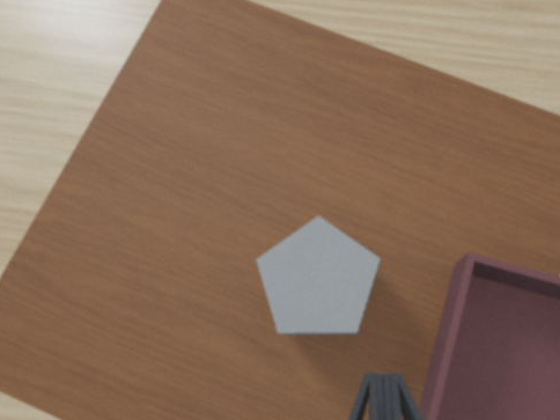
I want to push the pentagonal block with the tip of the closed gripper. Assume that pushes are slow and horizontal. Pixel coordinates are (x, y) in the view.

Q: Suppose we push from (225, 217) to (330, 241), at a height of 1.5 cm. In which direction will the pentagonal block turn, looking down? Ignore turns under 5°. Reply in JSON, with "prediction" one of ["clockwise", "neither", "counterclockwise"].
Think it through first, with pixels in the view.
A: In the view, it goes mostly right.
The center of mass is at (320, 283).
The push's line passes above the center of mass.
Pushing right, above the center of mass, turns it clockwise.
Answer: {"prediction": "clockwise"}
